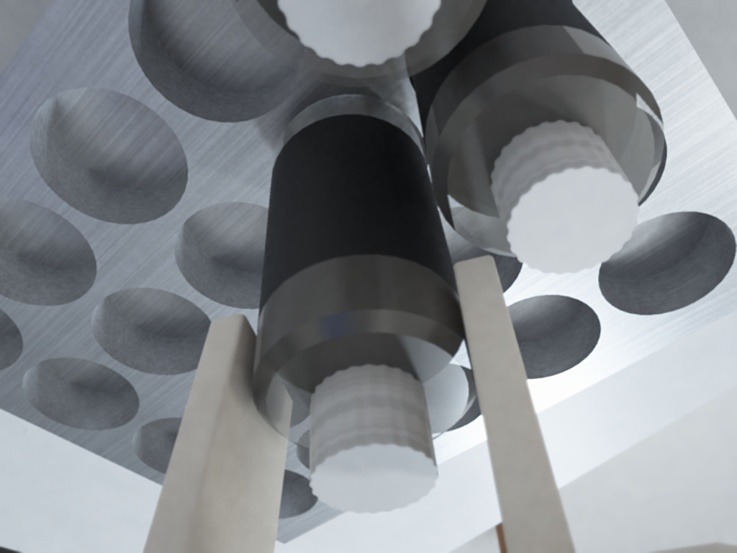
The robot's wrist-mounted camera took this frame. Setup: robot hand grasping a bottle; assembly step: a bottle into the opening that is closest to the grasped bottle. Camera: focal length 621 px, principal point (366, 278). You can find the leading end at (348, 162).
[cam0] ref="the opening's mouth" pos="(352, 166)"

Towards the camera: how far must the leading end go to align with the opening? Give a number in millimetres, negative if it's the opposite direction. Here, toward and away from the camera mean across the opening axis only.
-3.4

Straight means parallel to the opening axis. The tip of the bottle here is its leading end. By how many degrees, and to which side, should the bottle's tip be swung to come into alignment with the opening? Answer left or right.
3 degrees, right

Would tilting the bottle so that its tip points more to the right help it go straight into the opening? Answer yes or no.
yes

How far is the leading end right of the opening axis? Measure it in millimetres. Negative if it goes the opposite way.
-0.9

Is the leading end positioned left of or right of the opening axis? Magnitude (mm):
Left, 0.9 mm

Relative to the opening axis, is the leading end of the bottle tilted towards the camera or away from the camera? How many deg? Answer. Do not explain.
Towards, 2°

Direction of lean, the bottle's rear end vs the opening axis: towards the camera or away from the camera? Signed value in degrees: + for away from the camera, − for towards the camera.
+2

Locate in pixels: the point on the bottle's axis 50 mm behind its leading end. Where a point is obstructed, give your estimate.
(362, 330)

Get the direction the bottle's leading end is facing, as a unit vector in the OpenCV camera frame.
[-0.06, -0.66, 0.75]

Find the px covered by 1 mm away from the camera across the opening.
4.0

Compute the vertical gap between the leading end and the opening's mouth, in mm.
4.2 mm

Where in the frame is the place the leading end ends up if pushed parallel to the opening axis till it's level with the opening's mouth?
(348, 153)

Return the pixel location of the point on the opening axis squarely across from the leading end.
(352, 176)
